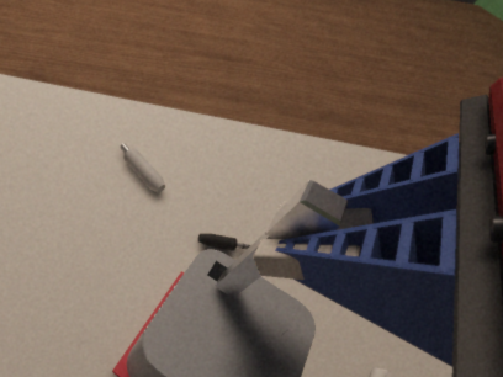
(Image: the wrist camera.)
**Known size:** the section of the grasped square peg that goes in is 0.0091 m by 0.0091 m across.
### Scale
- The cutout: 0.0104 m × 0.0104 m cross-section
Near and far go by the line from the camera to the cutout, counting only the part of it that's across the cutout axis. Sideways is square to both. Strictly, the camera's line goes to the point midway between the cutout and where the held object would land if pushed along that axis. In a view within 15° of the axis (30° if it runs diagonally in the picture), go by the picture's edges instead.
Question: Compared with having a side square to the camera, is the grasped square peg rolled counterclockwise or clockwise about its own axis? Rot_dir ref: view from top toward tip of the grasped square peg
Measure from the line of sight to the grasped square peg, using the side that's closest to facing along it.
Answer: counterclockwise
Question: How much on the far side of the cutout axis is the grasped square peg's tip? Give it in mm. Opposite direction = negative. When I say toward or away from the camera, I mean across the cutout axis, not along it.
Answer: -4.4
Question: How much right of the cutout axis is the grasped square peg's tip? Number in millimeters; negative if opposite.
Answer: +5.4
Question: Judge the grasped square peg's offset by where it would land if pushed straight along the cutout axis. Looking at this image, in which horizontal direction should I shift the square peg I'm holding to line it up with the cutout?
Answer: To the left.
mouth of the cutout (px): [221, 273]
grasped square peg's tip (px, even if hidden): [226, 285]
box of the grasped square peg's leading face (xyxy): [215, 274, 237, 297]
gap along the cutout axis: 1.9 mm
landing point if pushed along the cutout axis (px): [225, 287]
